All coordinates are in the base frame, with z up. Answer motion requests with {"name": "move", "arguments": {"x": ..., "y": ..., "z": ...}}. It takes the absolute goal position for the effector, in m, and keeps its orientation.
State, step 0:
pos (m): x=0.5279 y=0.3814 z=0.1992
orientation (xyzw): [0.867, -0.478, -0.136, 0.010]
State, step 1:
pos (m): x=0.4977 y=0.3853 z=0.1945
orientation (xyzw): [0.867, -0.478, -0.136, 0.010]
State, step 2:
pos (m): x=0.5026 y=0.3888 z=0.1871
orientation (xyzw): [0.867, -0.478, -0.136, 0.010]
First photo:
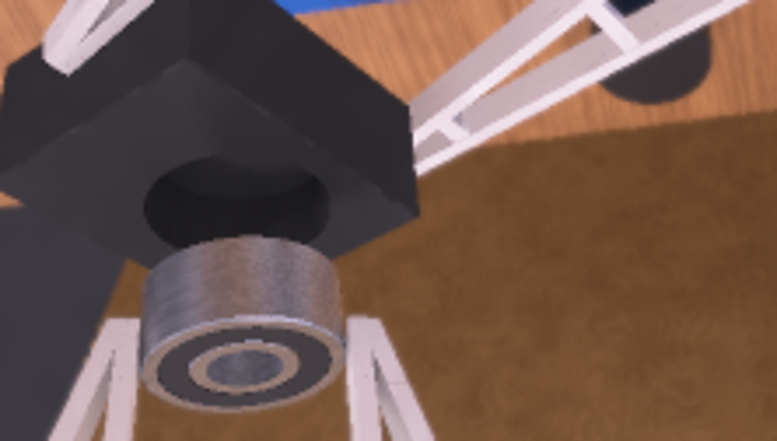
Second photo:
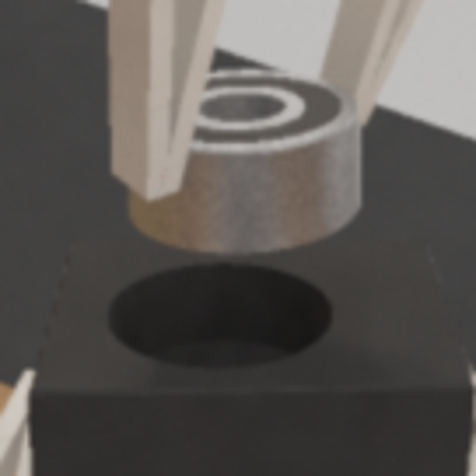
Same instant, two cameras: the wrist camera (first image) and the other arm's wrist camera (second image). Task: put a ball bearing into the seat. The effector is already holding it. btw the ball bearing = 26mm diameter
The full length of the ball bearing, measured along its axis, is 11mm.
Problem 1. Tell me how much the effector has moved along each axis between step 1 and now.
x=0.0049 y=0.0035 z=-0.0074
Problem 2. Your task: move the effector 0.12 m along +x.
{"name": "move", "arguments": {"x": 0.6226, "y": 0.3888, "z": 0.1871}}
